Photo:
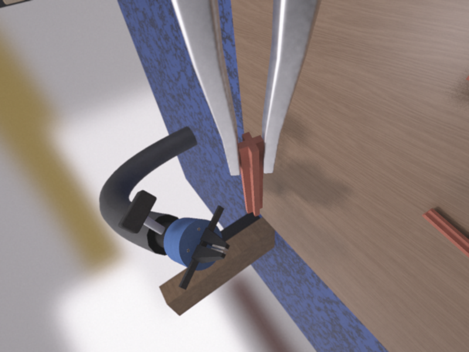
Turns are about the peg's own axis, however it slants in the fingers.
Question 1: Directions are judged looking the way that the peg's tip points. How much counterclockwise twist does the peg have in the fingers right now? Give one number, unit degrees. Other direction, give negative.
18.4
